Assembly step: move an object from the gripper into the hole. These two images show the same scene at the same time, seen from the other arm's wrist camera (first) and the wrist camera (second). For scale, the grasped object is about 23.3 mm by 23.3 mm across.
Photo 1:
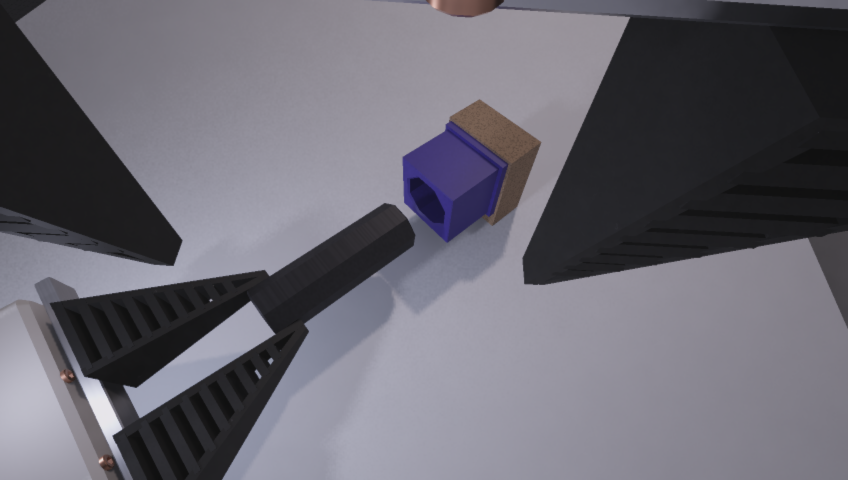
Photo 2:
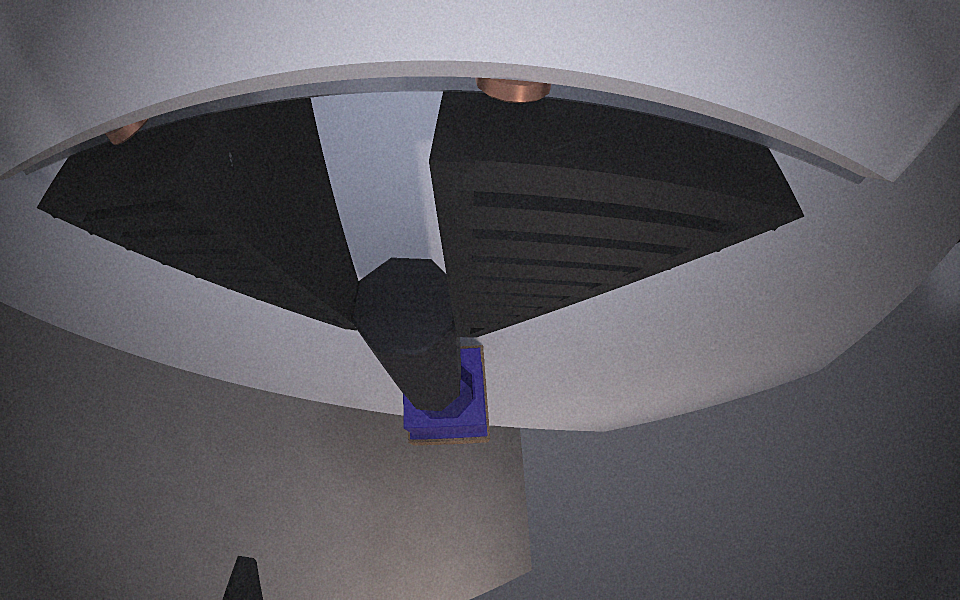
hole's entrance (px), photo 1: (425, 202)
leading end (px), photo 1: (400, 223)
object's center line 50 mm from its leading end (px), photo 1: (312, 283)
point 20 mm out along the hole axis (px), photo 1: (395, 222)
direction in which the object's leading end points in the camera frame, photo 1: [0.76, -0.54, 0.37]
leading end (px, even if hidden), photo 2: (431, 382)
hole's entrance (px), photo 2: (442, 387)
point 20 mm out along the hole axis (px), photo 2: (439, 376)
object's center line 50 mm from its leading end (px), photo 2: (416, 339)
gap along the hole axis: 19.2 mm
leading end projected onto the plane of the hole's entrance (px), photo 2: (435, 392)
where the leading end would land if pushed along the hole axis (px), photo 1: (429, 203)

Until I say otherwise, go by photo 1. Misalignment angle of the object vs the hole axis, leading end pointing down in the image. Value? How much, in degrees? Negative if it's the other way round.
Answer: +1

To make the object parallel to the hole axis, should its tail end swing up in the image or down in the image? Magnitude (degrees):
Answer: down, 1°

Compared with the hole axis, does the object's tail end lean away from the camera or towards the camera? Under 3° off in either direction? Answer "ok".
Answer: ok

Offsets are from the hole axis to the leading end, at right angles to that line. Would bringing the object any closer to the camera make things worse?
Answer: Yes

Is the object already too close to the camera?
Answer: Yes

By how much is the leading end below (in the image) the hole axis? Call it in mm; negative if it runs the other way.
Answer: +1.8

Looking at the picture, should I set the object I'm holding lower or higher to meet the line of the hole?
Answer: higher

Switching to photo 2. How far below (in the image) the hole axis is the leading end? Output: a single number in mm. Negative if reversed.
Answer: +2.4
